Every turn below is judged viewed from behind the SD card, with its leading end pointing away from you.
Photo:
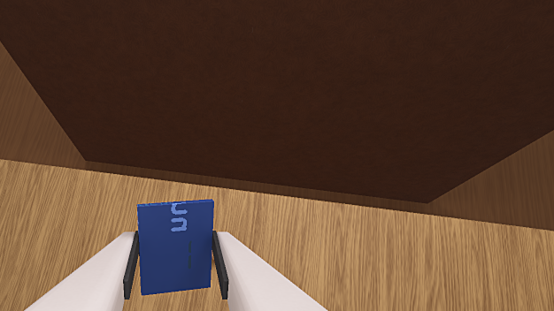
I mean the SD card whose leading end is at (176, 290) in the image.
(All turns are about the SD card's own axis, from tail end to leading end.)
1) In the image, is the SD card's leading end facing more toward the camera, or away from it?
away
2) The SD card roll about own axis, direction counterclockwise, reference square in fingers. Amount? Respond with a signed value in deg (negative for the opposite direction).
+12
